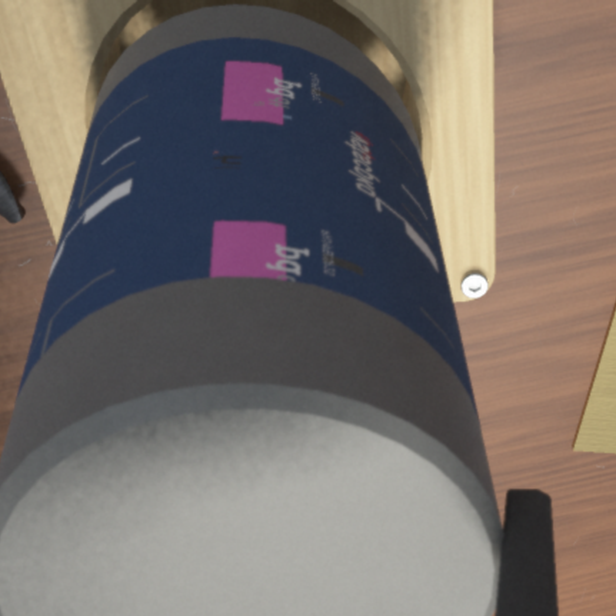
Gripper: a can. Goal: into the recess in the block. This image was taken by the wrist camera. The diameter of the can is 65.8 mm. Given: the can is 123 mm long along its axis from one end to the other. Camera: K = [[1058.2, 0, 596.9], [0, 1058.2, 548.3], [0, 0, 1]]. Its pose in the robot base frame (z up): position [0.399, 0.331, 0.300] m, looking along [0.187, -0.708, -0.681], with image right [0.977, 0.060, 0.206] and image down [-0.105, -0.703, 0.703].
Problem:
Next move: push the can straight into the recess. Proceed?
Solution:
Yes. It's lined up and straight, so guide it straight in.

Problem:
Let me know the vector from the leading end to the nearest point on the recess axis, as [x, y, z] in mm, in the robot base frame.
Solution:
[0.5, 0.2, 0.0]

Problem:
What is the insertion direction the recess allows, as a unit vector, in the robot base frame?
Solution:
[0.00, 0.00, -1.00]
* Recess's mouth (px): (266, 146)
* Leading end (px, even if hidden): (263, 167)
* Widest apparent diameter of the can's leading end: 316 px
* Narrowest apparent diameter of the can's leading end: 273 px
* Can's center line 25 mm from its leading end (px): (263, 226)
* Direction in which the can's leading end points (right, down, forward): [-0.21, -0.70, 0.68]
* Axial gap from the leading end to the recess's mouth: 9 mm
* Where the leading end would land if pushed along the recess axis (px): (264, 147)
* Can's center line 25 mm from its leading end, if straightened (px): (262, 226)
